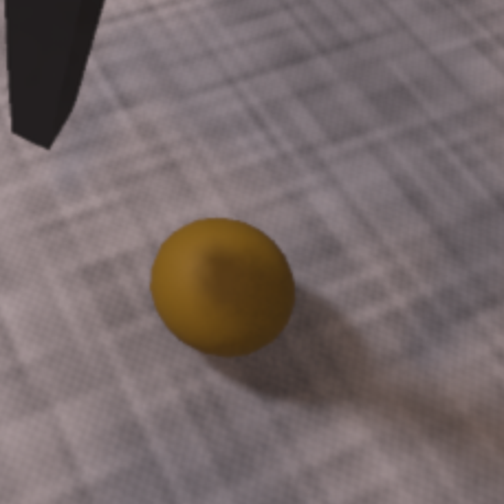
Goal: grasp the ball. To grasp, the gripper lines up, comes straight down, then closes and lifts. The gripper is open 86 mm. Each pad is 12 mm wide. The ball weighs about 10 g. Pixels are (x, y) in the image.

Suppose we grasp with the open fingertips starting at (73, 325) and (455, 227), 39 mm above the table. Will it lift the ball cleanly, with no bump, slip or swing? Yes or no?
No
